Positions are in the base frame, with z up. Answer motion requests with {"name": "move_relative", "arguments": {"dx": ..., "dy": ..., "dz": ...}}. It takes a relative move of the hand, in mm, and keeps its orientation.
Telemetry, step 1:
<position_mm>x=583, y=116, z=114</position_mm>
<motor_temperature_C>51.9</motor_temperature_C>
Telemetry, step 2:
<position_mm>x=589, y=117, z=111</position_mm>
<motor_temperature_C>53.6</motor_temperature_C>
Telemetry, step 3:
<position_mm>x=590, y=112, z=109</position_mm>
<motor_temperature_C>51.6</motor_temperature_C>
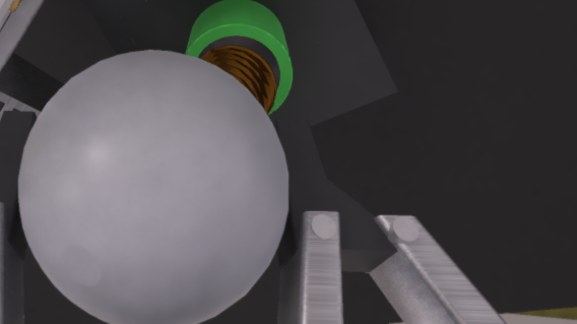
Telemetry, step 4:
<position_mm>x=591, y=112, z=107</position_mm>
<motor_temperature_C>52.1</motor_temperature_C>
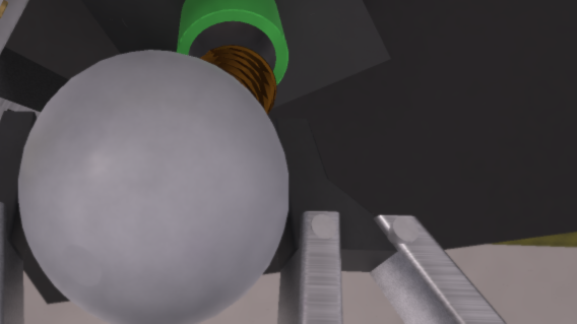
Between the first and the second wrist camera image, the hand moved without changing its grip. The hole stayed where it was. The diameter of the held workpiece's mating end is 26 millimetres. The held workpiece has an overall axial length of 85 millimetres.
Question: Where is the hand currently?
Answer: x=591, y=112, z=107

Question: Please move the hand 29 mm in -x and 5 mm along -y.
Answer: {"name": "move_relative", "arguments": {"dx": -29, "dy": -5, "dz": 0}}

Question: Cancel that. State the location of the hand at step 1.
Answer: x=583, y=116, z=114
